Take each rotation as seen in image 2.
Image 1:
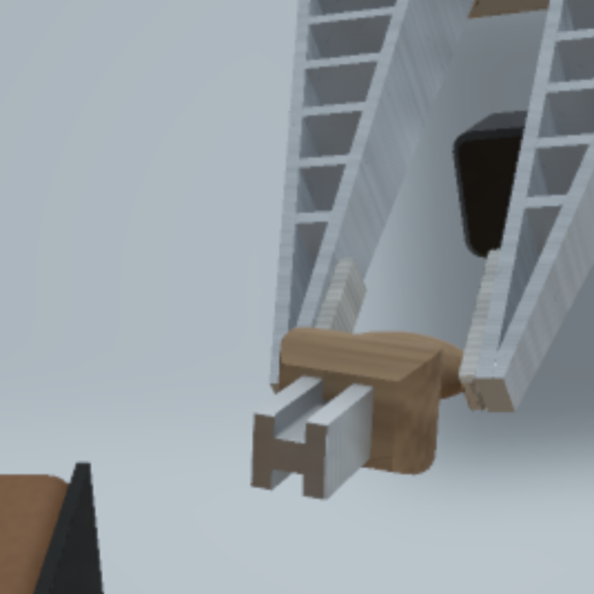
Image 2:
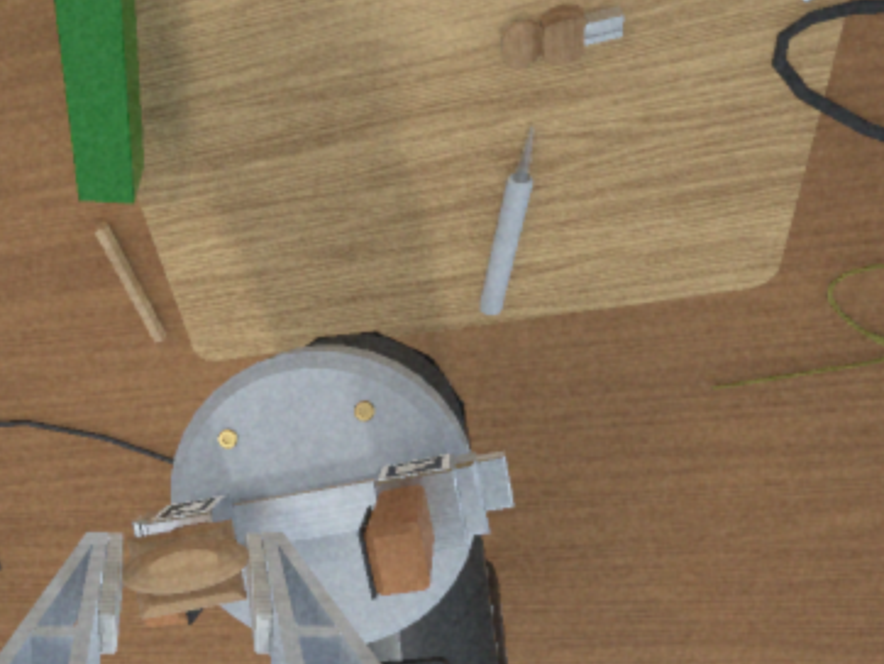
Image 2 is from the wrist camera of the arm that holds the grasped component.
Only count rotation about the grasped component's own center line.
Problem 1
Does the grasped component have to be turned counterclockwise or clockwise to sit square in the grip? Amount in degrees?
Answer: clockwise, 11°
